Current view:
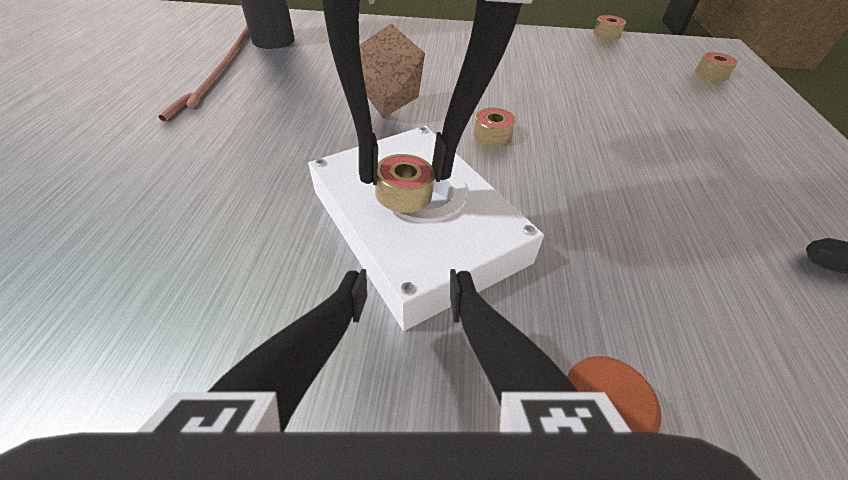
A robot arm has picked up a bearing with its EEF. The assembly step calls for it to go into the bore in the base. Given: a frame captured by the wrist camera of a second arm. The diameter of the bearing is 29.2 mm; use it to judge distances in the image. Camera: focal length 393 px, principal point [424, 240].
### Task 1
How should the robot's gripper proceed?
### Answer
Tilt the bearing's top 5° to the left, pivoting on its leading end. Shift the bearing 0.0113 m to the right and 0.0093 m further from the camera. Then guide it straight in.
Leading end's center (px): [403, 193]
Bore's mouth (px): [425, 189]
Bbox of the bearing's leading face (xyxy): [374, 175, 431, 212]
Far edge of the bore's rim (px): [425, 171]
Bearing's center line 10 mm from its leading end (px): [405, 177]
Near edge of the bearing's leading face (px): [402, 212]
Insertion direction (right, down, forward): [-0.03, 0.67, 0.74]
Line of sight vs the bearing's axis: 51°
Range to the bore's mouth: 21.2 cm
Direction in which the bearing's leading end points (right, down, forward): [-0.11, 0.69, 0.72]
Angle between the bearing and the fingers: 0°
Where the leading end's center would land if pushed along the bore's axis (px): [403, 200]
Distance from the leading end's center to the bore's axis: 0.0147 m
